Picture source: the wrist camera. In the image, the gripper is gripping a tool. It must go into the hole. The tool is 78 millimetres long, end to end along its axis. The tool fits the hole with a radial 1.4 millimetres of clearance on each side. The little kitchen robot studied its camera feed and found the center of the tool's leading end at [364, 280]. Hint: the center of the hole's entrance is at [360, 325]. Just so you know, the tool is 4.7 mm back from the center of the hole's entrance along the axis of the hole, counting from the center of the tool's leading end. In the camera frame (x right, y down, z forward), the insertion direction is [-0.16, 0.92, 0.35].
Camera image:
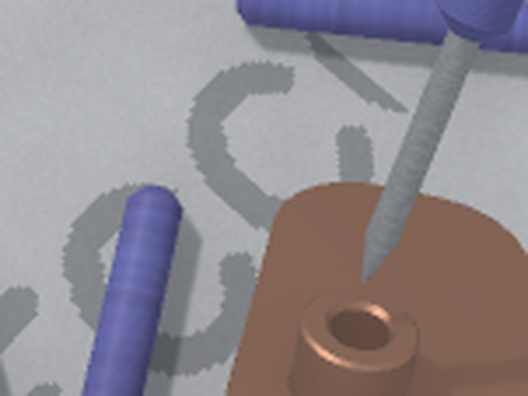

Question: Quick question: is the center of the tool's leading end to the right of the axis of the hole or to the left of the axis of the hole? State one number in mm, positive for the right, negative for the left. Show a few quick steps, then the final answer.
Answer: Tip at [364, 280], hole at [360, 325]
Gap along the axis ≈ 4.7 mm
Pushed straight in, it lands at [356, 321]
Its miss has a component of 5.4 px to the left
Scale that way ≈ 10.44 px/mm
Offset = 5.4 / 10.44 = 0.5 mm
Answer: -0.5
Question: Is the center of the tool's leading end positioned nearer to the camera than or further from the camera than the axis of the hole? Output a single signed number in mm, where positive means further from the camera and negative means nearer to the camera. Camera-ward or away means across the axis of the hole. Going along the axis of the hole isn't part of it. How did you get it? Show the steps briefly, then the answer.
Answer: Tip at [364, 280], hole at [360, 325]
Gap along the axis ≈ 4.7 mm
Pushed straight in, it lands at [356, 321]
Its miss has a component of 3.1 px further from the camera
Scale that way ≈ 6.72 px/mm
Offset = 3.1 / 6.72 = 0.5 mm
Answer: +0.5
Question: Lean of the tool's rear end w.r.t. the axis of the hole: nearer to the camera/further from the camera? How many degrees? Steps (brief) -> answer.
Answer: If it were straight, the tool would be seen about 53° from end-on
It's seen about 63° from end-on
Its rear end leans 63 - 53 = 10° further from the camera, so its tip points nearer to the camera
Answer: 10 deg further
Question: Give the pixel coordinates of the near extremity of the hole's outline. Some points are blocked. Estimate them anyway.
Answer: [356, 345]
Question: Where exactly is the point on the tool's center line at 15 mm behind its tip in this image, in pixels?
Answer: [420, 143]
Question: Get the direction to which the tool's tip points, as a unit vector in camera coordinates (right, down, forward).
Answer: [-0.35, 0.91, 0.20]
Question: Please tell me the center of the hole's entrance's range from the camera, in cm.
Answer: 15.9 cm
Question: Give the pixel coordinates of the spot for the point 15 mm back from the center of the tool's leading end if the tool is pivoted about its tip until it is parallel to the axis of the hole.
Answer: [390, 146]
